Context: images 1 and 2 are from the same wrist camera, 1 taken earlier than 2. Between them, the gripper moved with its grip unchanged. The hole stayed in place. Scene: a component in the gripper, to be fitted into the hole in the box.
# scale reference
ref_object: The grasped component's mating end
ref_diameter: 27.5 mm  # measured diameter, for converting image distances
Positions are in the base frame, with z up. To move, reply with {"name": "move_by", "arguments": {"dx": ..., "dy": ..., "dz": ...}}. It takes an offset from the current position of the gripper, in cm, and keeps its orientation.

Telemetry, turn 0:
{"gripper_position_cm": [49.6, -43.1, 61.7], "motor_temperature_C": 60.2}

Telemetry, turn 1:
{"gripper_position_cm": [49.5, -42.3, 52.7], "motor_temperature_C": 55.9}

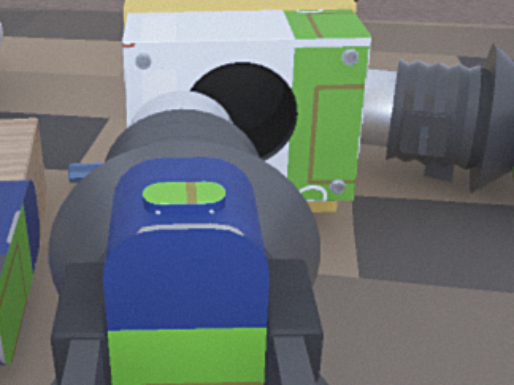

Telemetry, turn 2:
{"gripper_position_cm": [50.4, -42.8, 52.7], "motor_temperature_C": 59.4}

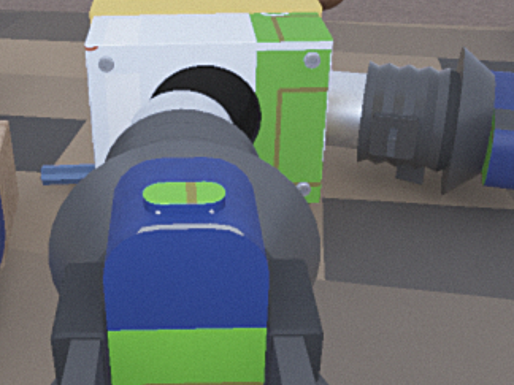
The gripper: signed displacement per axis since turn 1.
[0.9, -0.5, 0.0]
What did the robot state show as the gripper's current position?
[50.4, -42.8, 52.7]
